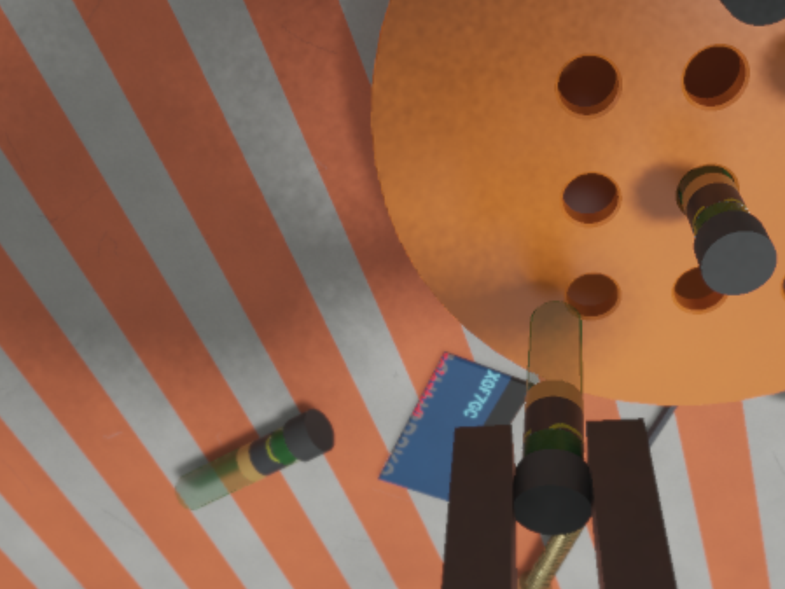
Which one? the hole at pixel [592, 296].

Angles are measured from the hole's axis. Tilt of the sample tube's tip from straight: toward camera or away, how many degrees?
Toward, 3.6°

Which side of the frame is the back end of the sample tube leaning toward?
Left

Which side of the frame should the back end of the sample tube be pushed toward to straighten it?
Right

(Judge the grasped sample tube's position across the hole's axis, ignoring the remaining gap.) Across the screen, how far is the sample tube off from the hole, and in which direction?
9 mm to the left

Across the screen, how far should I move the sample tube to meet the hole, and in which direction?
9 mm to the right

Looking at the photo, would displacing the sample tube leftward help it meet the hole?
No
